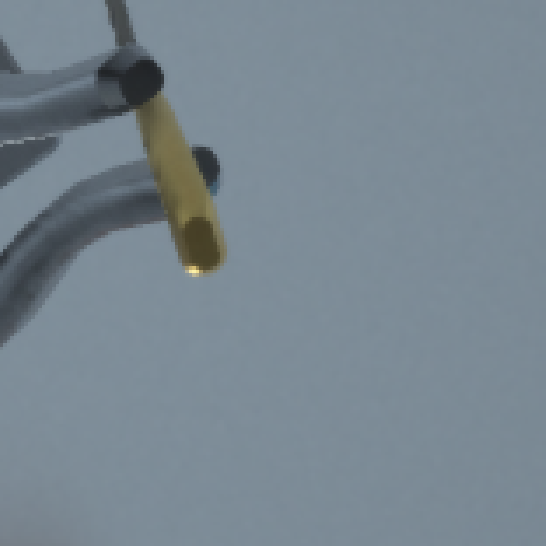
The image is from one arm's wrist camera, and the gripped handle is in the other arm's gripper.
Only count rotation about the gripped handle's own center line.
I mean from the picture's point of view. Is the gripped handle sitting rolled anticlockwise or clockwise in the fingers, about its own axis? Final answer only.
clockwise
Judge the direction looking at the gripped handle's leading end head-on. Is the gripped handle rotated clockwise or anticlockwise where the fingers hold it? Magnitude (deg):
clockwise, 16°
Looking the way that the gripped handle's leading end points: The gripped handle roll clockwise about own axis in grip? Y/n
no
